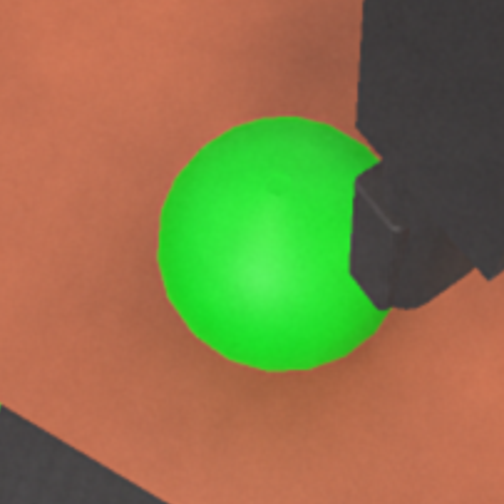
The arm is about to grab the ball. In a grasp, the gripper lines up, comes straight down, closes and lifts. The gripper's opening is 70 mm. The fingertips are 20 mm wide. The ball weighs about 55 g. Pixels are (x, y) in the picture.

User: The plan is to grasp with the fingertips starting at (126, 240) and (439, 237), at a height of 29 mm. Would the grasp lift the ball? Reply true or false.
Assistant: true
